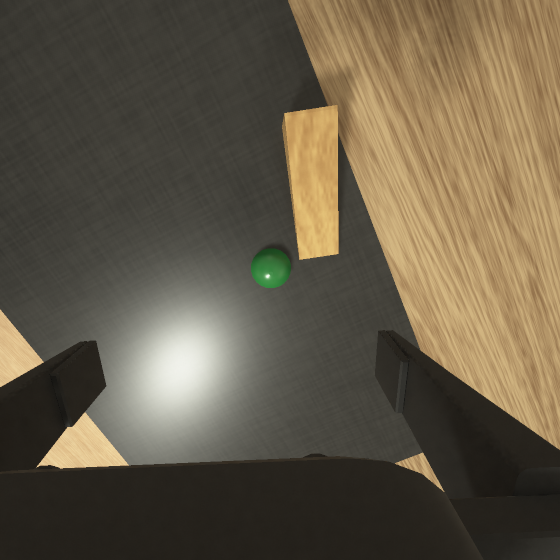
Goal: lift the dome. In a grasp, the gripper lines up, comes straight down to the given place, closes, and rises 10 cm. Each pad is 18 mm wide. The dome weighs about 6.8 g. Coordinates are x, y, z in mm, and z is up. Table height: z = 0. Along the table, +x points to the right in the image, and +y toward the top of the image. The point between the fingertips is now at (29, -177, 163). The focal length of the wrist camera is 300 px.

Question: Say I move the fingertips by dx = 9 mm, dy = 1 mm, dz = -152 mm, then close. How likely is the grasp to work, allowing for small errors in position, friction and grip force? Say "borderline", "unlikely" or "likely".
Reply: unlikely

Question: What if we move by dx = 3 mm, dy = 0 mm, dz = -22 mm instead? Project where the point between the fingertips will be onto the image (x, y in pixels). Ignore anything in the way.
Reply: (251, 329)

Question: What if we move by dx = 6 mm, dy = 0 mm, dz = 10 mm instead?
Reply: (256, 375)

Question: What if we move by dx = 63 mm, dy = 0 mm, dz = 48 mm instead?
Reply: (535, 484)
